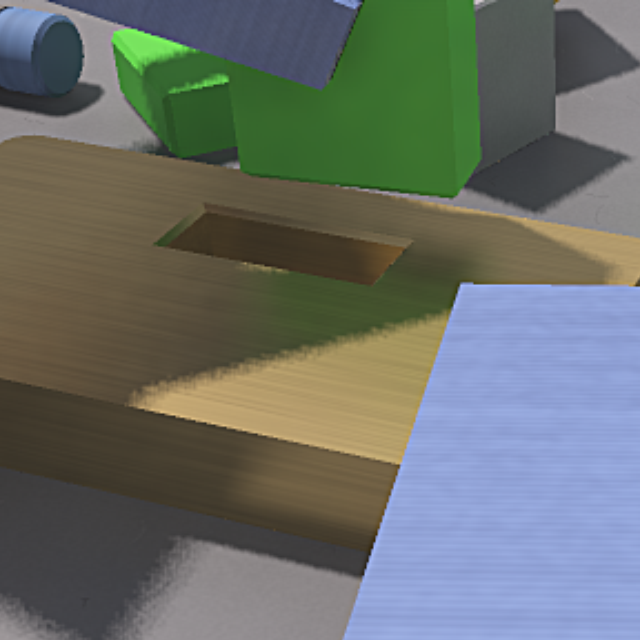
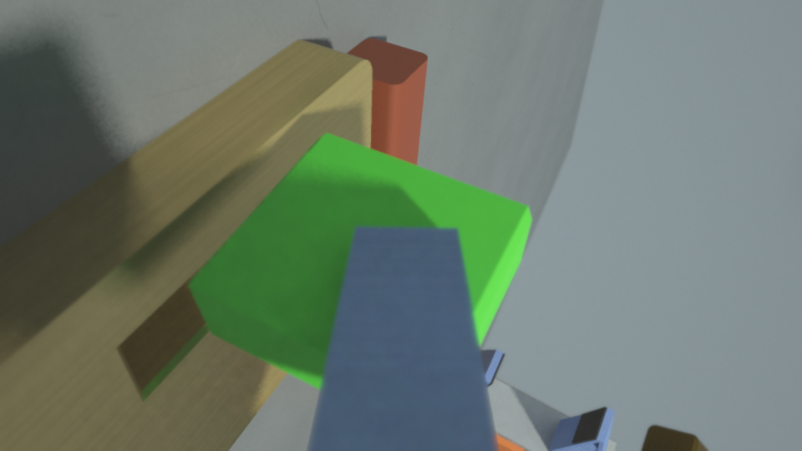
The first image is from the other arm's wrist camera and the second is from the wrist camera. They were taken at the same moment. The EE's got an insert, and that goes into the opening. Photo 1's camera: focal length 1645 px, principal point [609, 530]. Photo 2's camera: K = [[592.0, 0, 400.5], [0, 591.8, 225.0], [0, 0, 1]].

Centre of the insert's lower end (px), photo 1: [362, 172]
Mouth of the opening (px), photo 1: [283, 242]
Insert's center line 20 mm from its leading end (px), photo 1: [351, 46]
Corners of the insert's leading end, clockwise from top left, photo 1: [277, 148], [471, 169], [452, 198], [252, 176]
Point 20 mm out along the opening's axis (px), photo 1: [268, 117]
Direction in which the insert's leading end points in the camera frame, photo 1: [-0.01, 0.79, 0.62]
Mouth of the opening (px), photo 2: [212, 292]
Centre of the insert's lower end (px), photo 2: [265, 225]
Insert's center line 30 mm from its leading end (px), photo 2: [439, 300]
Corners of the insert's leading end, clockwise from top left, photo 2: [316, 140], [323, 183], [208, 320], [189, 281]
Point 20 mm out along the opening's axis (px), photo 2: [314, 342]
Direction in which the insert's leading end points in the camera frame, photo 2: [-0.89, -0.35, 0.29]
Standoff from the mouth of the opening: 6.8 mm
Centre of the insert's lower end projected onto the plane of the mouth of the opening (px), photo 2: [230, 210]
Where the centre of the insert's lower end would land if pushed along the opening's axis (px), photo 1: [366, 213]
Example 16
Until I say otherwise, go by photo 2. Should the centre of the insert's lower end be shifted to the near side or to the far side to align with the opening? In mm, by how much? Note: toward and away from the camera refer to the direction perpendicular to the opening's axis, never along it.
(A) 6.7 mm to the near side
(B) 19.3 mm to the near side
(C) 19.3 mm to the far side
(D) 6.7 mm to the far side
D
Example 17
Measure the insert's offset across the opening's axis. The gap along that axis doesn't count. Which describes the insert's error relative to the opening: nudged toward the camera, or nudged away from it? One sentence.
It's nudged toward the camera.
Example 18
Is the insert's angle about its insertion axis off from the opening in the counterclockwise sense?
Yes.
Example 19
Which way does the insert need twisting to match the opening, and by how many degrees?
Clockwise, 6.5°
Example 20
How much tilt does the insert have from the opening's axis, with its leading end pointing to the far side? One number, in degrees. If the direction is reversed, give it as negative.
0.0
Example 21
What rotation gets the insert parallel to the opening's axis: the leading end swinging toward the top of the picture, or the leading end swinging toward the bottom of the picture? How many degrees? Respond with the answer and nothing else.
0.0°
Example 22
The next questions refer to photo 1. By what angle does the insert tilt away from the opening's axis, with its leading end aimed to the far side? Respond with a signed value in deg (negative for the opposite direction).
0.0
